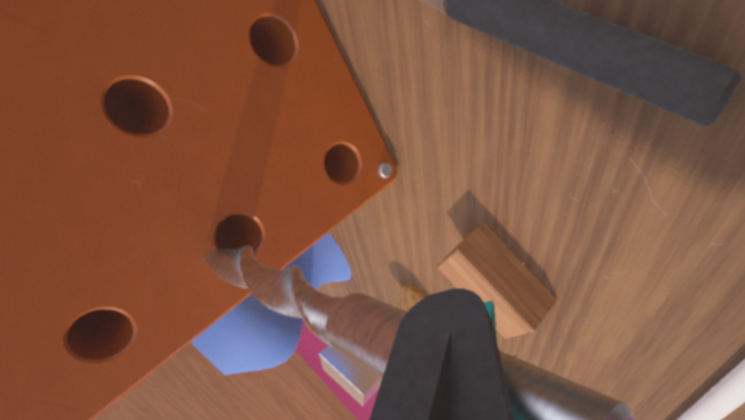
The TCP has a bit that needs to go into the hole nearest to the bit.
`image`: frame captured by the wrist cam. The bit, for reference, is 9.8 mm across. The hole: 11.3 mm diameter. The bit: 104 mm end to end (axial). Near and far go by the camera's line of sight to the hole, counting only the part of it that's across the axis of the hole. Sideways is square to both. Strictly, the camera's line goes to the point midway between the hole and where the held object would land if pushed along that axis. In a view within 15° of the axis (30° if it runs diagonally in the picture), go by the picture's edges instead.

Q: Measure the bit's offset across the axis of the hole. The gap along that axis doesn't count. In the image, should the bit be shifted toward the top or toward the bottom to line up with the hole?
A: Toward the top
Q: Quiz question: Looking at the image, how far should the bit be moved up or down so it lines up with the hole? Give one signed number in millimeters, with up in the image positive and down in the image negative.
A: +6 mm
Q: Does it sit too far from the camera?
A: No.
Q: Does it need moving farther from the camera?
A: Yes.
